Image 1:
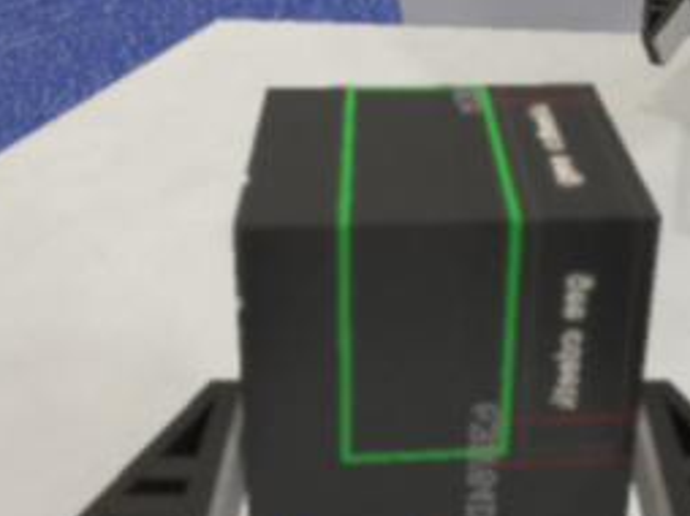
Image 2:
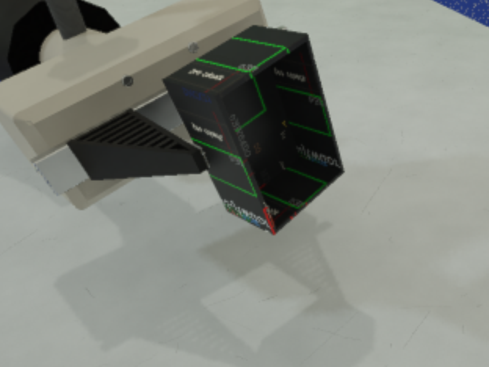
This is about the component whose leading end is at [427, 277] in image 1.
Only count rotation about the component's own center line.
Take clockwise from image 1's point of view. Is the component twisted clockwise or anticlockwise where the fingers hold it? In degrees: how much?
1° clockwise
